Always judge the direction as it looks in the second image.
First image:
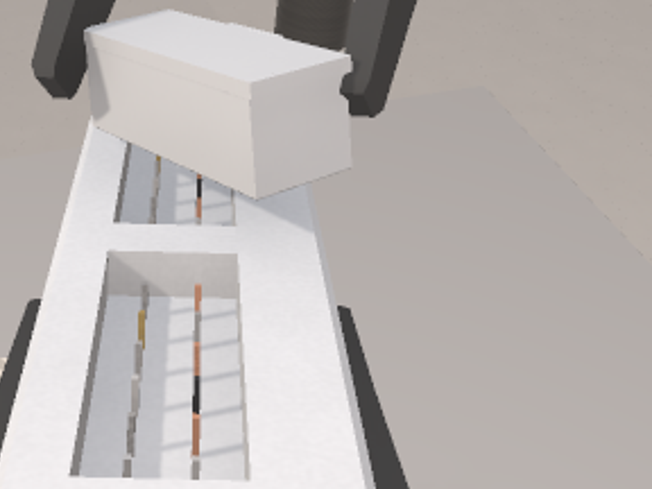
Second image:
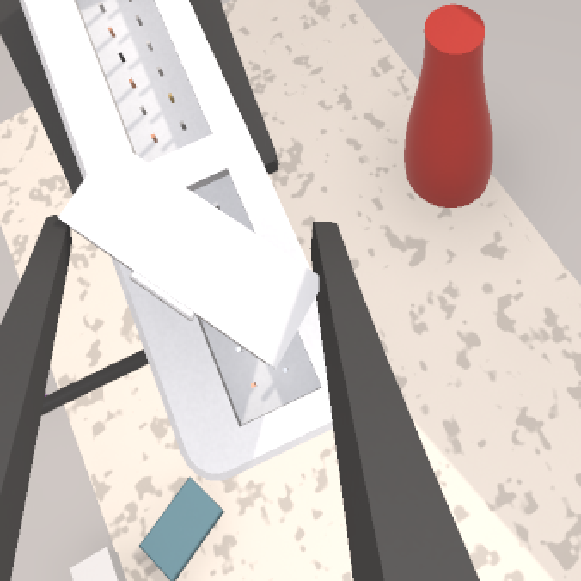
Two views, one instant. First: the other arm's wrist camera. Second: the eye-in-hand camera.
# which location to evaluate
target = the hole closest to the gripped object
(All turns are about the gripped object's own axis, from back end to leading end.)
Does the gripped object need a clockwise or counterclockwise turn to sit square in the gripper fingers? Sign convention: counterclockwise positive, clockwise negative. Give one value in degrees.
31.5
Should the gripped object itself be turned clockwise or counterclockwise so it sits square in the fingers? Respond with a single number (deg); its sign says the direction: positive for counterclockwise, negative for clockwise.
31.5
